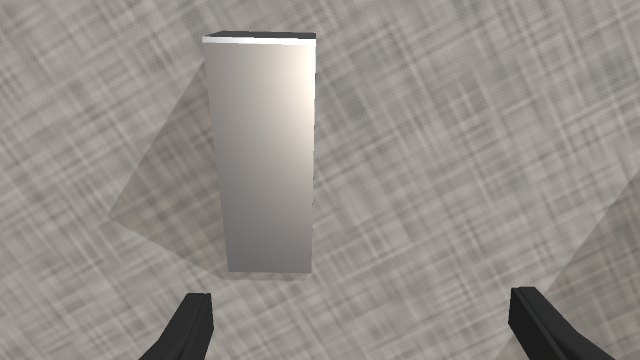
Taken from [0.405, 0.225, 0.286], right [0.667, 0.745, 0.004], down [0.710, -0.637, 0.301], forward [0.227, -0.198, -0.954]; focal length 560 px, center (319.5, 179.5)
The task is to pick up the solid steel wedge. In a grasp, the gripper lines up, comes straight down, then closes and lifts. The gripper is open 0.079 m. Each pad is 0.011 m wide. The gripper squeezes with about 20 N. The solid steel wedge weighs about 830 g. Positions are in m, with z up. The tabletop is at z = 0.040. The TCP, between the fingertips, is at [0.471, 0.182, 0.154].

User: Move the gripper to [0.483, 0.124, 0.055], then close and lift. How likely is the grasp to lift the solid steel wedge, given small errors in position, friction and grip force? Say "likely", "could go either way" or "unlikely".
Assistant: unlikely
